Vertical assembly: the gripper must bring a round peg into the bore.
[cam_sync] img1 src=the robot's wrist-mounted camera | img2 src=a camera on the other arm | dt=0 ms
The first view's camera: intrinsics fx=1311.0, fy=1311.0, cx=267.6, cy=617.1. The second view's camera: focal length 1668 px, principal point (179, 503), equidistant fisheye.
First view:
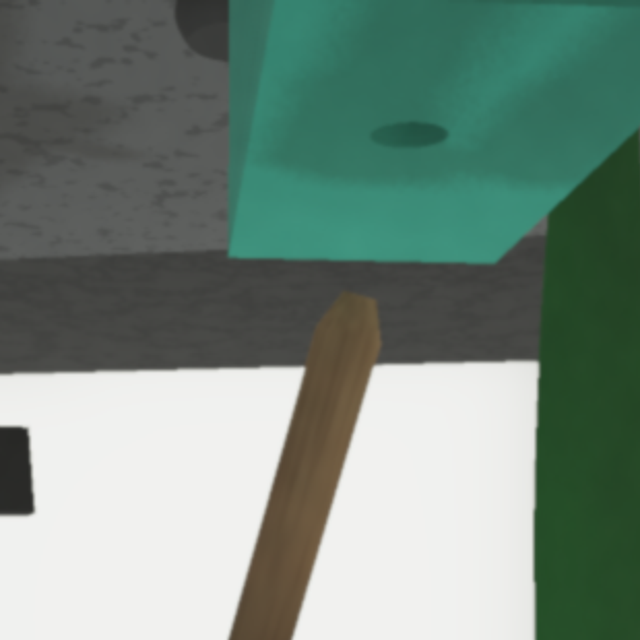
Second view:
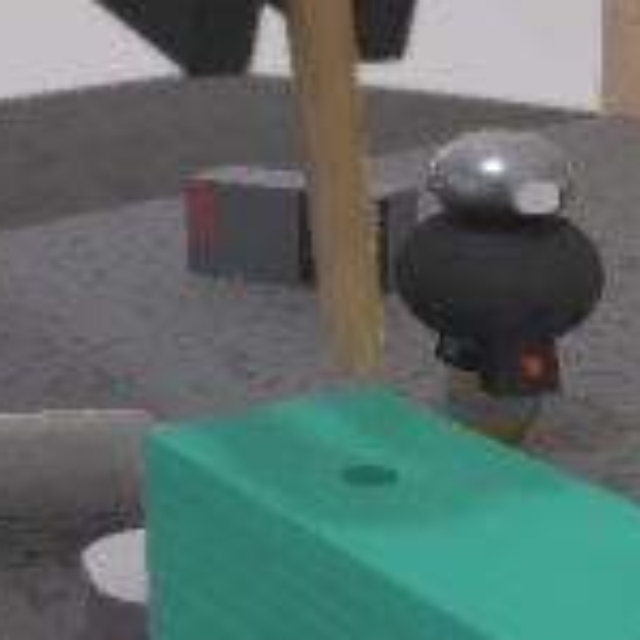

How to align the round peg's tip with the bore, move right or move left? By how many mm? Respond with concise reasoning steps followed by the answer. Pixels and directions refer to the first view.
Leading end at (360, 295), bore at (409, 135)
Gap along the axis ≈ 13.9 mm
Pushed straight in, it lands at (361, 145)
Its miss has a component of 48.0 px left
Scale that way ≈ 10.86 px/mm
Offset = 48.0 / 10.86 = 4.4 mm
So: Right, 4.4 mm

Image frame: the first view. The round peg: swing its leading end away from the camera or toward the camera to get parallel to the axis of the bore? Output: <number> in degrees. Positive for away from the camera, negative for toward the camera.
+10

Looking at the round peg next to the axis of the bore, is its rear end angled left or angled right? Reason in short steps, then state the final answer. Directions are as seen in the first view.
Leading end at (360, 295)
30 mm back along its center line: (272, 595)
If it were straight, that would be at (357, 614)
The difference has a component of 87.2 px left
At about 10.3 px/mm, that's 87.2 / 10.3 = 8.5 mm
Its rear end leans asin(8.5 / 30) = 16° that way, so its leading end points right
So: Left
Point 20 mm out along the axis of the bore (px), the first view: (407, 356)
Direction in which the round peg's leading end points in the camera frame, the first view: [0.27, -0.94, -0.22]
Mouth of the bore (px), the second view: (368, 475)
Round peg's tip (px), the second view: (357, 371)
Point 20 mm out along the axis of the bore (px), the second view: (370, 305)
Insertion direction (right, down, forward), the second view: [0.02, 0.93, 0.36]
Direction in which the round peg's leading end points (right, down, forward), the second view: [0.15, 0.77, 0.62]
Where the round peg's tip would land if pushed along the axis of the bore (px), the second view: (355, 491)
